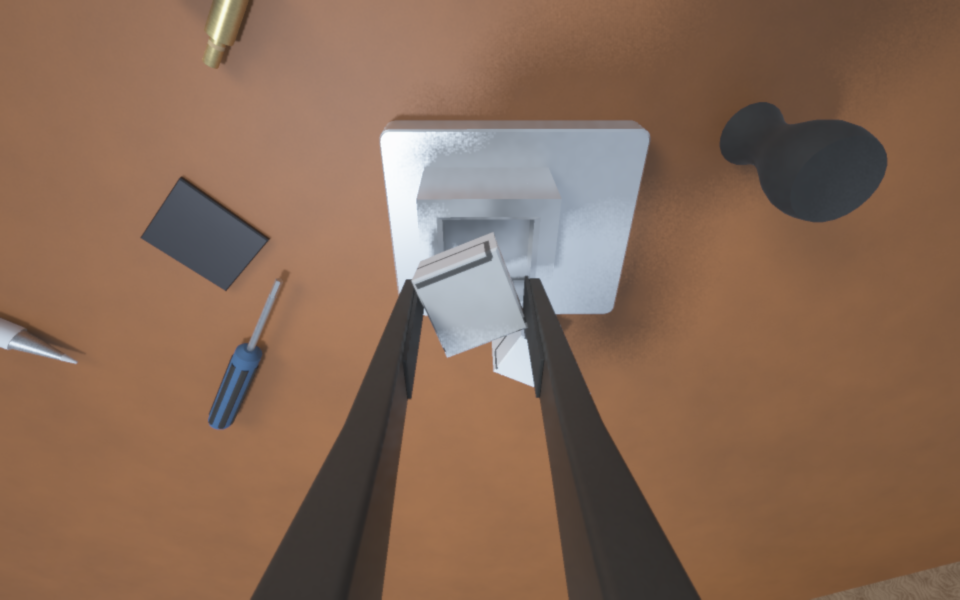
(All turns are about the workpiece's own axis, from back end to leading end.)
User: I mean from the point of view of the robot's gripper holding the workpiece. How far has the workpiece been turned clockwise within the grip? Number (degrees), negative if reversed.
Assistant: -22
